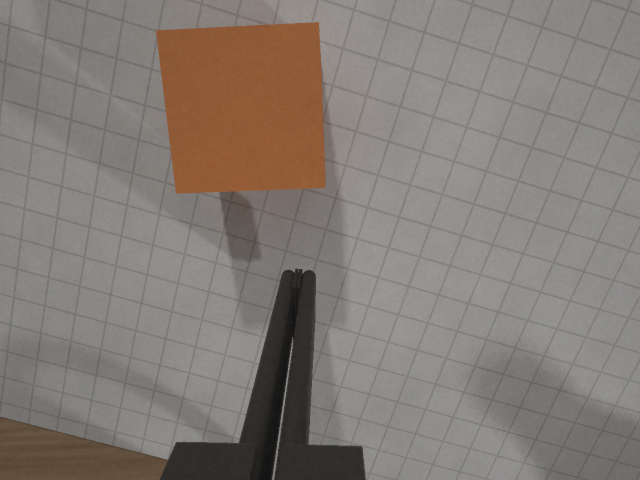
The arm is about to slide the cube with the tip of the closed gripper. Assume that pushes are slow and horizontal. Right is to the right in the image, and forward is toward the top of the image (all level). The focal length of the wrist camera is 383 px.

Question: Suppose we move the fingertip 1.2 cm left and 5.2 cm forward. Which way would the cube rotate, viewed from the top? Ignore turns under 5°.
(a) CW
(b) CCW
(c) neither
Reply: c
